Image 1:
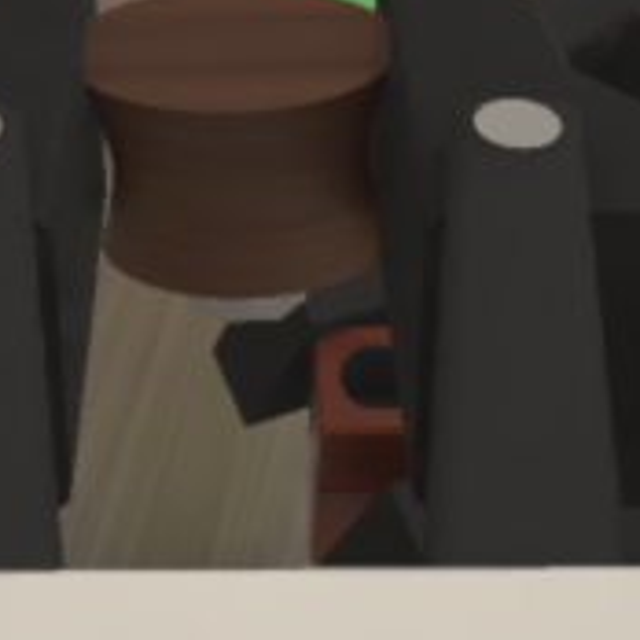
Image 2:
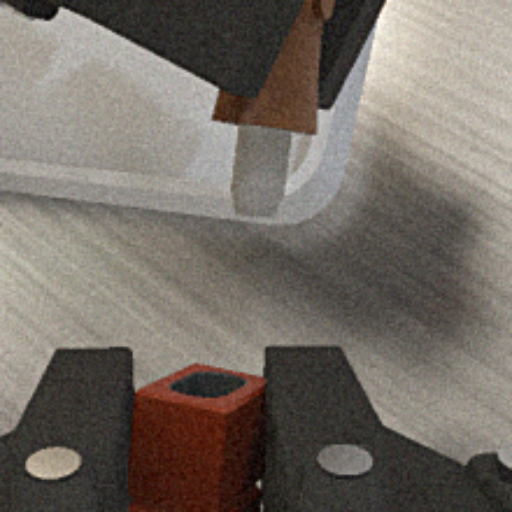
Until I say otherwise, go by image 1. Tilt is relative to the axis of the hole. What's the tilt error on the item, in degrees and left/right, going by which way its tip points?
2° right
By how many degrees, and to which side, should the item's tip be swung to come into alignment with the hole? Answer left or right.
2 degrees, left
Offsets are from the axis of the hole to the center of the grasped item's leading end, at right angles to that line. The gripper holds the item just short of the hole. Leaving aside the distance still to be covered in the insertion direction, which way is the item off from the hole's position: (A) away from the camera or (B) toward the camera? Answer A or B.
B
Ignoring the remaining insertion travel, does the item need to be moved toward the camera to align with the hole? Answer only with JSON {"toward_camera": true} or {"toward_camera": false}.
{"toward_camera": false}
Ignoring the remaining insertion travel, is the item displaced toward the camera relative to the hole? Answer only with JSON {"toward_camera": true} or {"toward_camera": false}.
{"toward_camera": true}
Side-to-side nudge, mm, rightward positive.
13.1 mm
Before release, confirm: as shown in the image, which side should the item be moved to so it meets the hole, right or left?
Right
